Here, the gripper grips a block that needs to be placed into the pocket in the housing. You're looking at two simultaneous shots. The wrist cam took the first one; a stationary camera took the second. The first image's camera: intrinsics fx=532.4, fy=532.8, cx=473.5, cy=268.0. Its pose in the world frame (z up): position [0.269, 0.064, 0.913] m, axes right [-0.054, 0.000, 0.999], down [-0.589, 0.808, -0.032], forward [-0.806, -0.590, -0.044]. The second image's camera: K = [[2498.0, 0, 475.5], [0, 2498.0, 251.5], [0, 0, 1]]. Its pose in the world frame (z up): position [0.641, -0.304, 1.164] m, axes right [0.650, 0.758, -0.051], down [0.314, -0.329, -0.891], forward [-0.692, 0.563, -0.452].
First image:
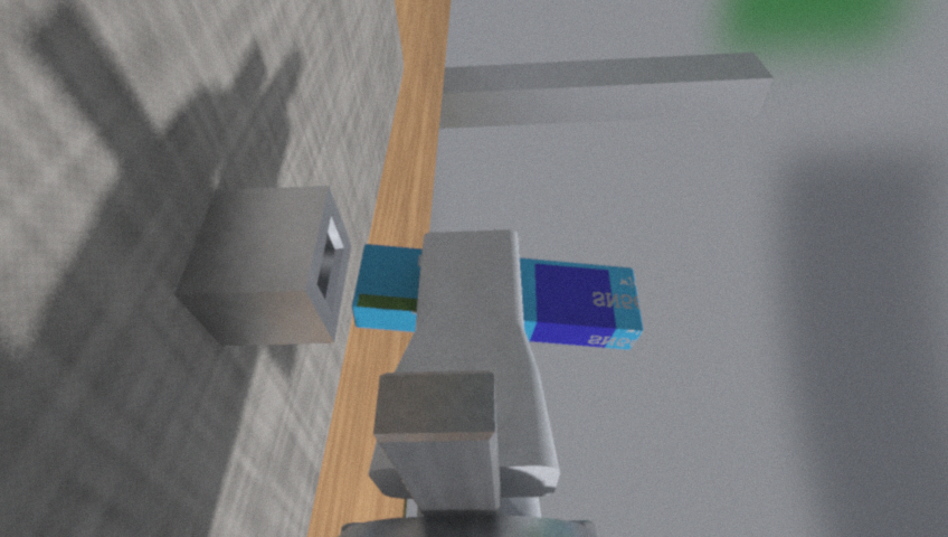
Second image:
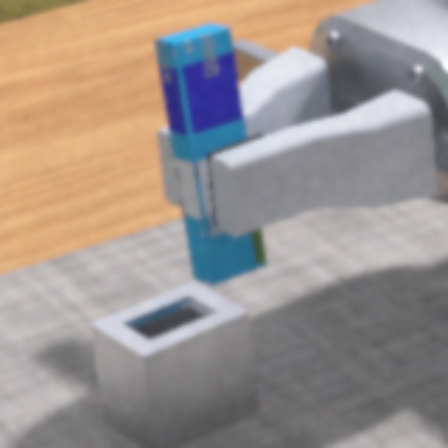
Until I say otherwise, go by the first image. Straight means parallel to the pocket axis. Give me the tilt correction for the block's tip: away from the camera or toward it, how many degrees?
Away from the camera, 6°
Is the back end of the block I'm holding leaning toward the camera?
No.
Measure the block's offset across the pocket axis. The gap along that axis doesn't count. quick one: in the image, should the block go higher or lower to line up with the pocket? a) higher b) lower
a
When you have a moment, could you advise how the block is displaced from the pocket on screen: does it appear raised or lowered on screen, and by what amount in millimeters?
Lowered, 5.0 mm
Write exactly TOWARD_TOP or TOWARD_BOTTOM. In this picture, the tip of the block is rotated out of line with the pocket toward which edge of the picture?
TOWARD_TOP
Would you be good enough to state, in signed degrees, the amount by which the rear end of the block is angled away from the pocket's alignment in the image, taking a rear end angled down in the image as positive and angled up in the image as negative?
+7°
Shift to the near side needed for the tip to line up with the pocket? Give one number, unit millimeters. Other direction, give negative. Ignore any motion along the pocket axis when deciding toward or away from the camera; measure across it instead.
-15.5
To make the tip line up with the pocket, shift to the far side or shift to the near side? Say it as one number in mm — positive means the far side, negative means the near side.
15.5
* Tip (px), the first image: [359, 284]
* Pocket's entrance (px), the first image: [331, 264]
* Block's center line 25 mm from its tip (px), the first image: [471, 294]
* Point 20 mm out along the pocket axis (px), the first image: [410, 261]
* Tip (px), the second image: [230, 273]
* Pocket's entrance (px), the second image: [169, 317]
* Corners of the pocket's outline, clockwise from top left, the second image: [130, 323], [187, 299], [208, 311], [151, 336]
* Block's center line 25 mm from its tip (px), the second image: [215, 177]
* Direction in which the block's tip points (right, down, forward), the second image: [0.12, 0.94, 0.32]
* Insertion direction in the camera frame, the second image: [0.05, 0.89, 0.45]
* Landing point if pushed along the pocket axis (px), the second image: [234, 312]
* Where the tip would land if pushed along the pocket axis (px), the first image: [310, 286]
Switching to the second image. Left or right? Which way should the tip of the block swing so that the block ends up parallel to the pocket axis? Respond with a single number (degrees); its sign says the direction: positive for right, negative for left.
-3
